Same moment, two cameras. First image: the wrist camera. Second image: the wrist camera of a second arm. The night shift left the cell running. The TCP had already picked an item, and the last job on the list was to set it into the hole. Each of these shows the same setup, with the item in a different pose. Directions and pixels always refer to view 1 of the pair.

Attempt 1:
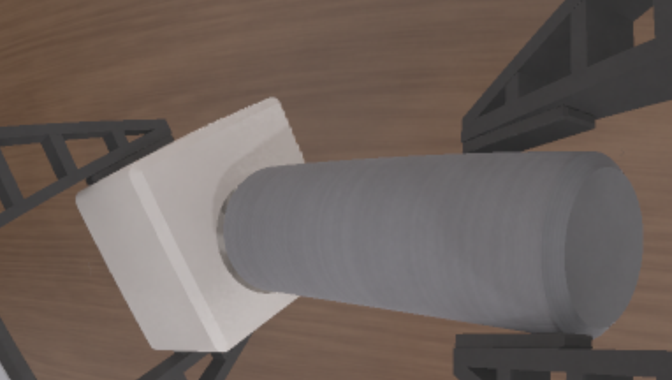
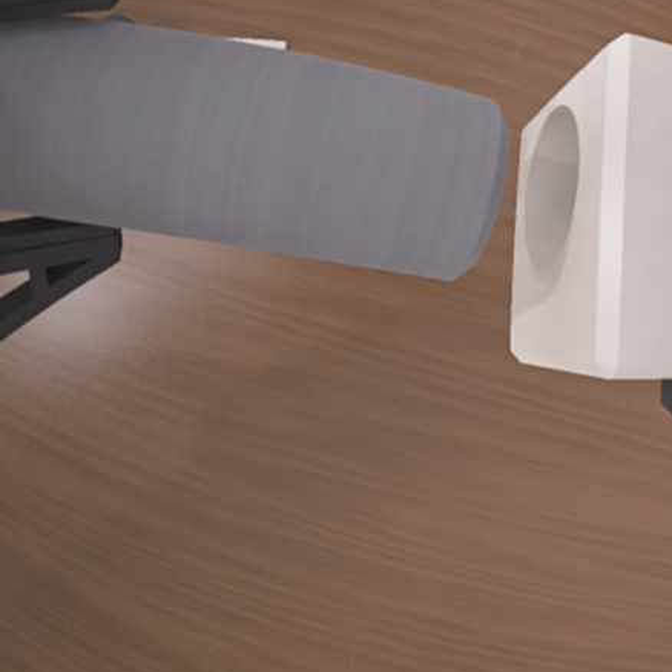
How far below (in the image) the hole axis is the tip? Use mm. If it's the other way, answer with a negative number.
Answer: -1.1

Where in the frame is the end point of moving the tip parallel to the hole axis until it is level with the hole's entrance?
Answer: (240, 234)

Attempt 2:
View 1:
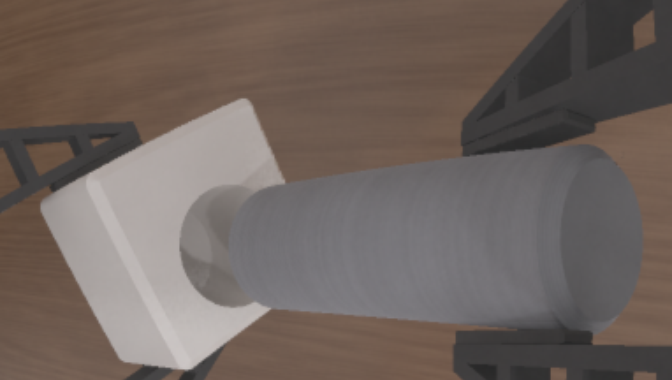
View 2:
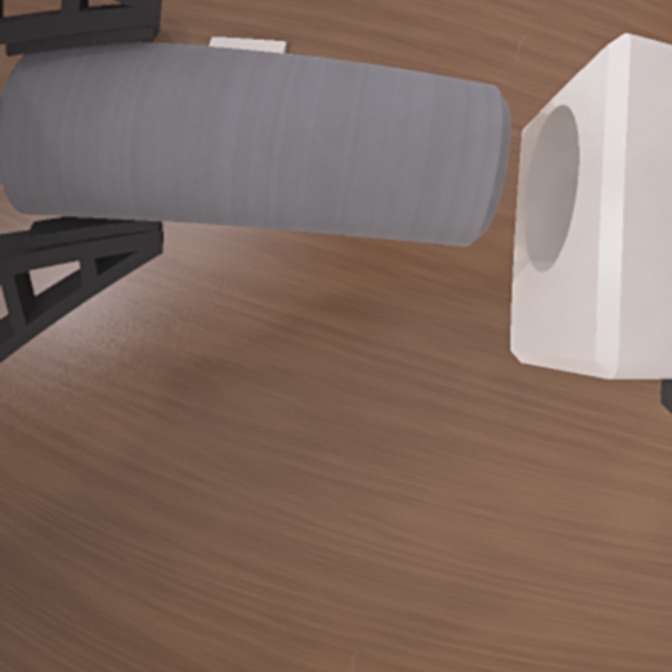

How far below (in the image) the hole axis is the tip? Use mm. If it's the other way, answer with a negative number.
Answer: 1.6

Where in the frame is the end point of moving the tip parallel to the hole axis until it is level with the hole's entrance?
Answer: (253, 250)

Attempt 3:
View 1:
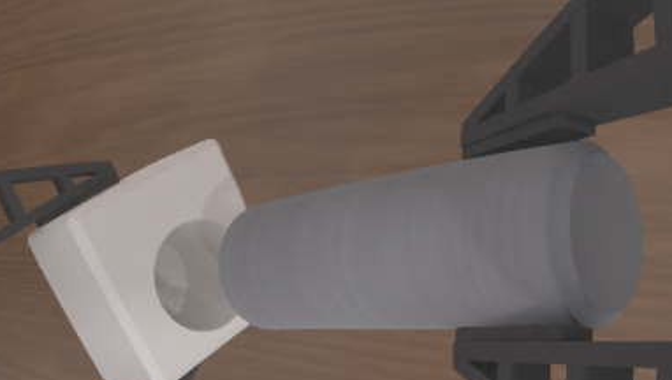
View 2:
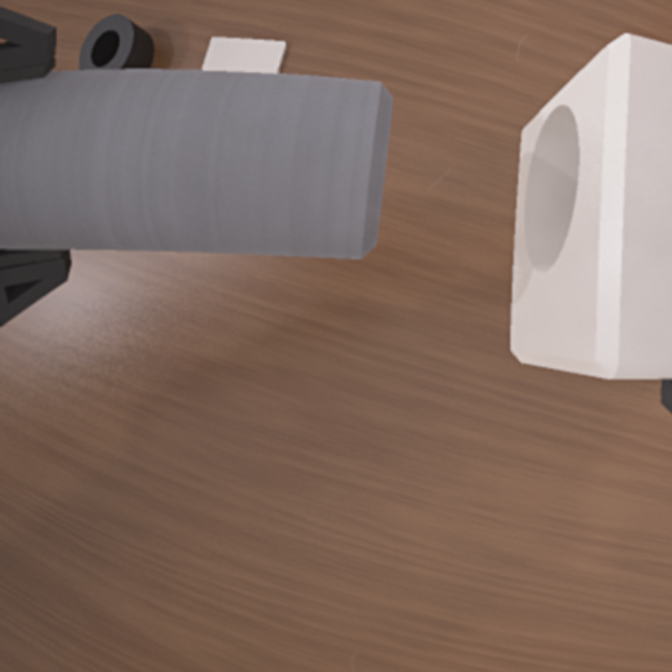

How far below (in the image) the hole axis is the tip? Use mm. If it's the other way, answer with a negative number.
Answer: 0.0

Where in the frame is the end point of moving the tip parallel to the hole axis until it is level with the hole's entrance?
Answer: (203, 275)

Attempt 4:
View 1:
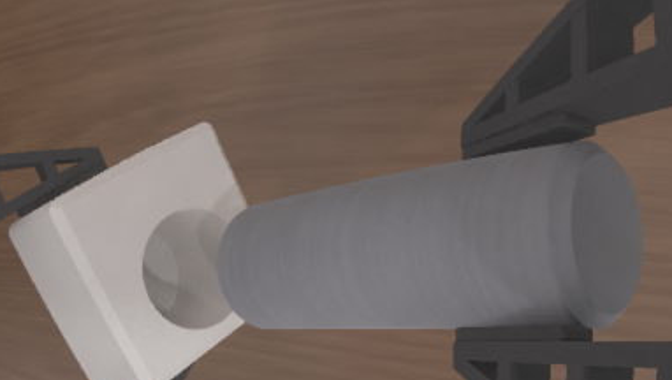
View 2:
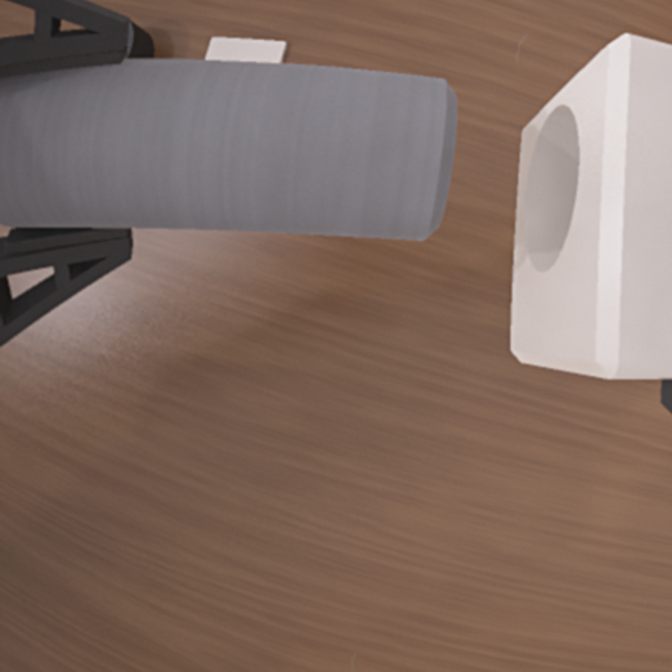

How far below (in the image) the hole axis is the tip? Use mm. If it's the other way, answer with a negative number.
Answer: 1.5

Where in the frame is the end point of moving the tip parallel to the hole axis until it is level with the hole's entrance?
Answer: (223, 271)
